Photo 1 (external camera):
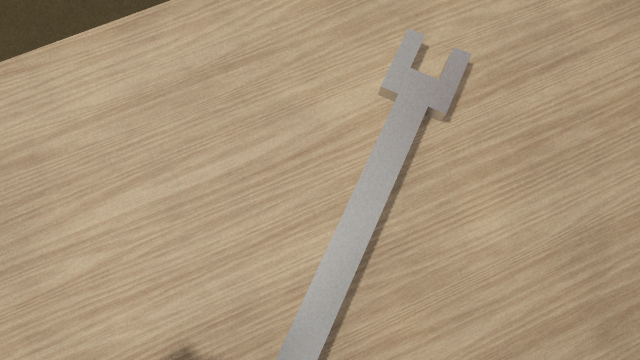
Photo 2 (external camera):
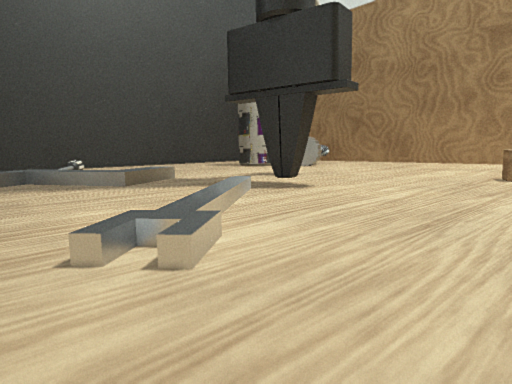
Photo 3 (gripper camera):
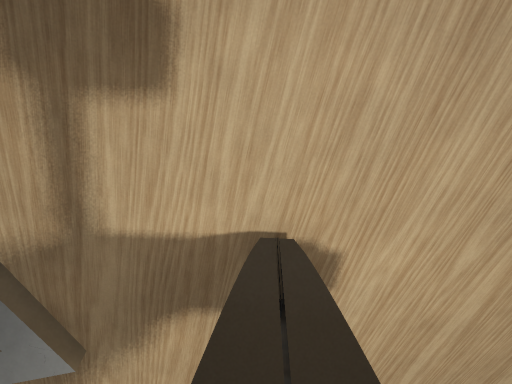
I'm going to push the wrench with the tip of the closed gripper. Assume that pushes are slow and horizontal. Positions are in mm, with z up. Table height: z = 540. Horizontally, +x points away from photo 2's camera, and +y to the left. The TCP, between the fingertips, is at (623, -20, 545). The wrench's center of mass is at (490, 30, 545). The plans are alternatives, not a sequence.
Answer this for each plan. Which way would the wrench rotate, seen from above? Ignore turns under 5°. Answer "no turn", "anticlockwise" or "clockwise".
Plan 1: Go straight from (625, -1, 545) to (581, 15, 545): no turn
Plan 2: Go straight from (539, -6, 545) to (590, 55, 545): anticlockwise
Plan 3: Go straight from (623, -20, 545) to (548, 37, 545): anticlockwise
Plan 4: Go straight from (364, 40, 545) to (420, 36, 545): no turn
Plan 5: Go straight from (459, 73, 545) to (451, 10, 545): anticlockwise
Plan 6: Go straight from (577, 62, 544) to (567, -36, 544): clockwise
